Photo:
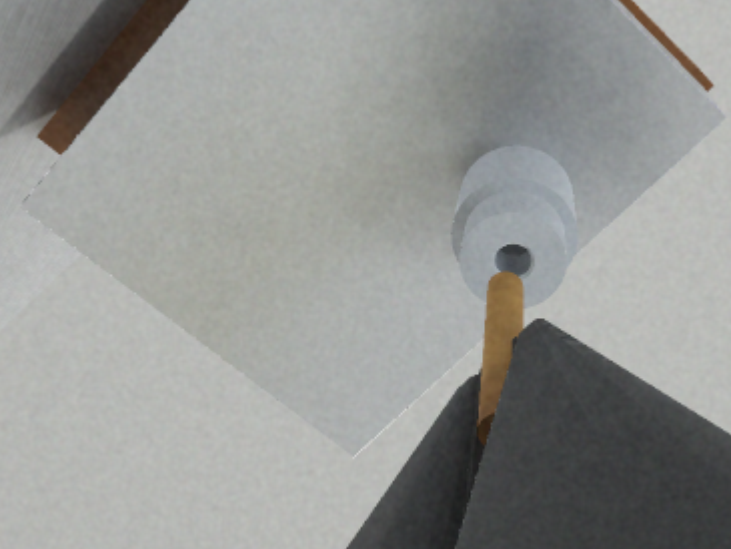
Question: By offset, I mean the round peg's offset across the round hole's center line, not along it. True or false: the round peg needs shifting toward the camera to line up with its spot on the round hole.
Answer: False
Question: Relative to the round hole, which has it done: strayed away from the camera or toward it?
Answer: toward
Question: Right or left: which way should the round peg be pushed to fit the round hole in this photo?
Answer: It should be pushed to the right.
